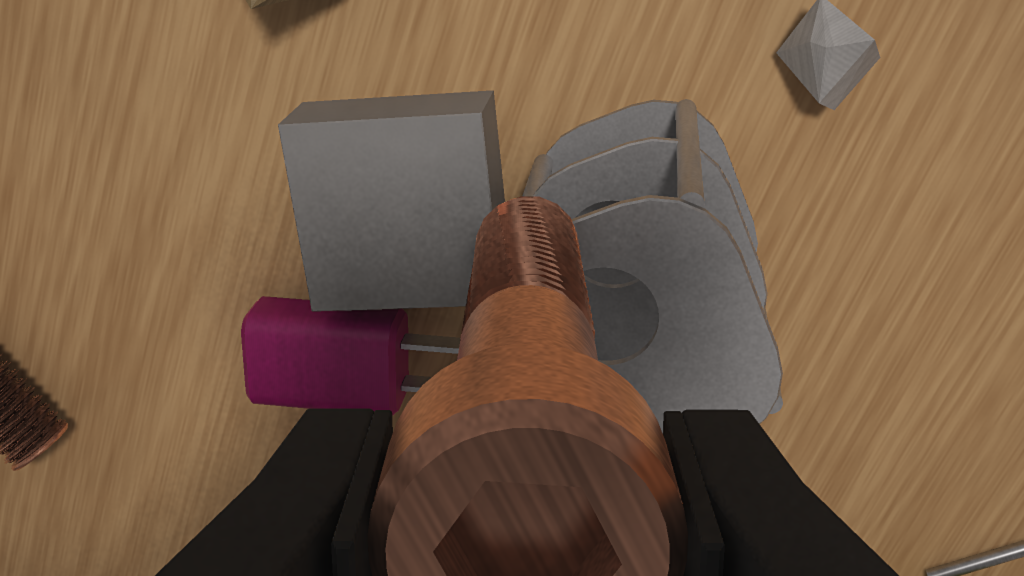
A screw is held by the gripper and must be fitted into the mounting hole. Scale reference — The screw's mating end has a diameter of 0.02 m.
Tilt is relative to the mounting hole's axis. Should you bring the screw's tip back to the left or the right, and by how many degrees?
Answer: The right, 5°

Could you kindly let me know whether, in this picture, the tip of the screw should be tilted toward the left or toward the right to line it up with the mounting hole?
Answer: The tip should be tilted toward the right.

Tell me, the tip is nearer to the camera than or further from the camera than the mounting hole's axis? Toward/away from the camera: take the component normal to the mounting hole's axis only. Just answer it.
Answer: nearer

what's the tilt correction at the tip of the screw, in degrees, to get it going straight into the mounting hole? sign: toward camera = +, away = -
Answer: +8°

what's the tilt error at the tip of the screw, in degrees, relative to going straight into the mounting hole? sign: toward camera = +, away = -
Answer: -8°

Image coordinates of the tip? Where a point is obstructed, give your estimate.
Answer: (527, 244)

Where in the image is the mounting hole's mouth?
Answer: (604, 317)

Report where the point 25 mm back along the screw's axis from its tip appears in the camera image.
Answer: (527, 282)

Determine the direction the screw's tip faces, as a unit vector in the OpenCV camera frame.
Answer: [0.01, -0.30, 0.96]

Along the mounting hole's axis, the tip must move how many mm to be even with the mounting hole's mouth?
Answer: 1.7 mm

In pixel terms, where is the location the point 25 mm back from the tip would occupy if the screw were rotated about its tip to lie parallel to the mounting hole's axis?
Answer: (511, 299)

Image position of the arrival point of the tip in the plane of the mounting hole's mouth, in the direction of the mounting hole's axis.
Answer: (528, 241)
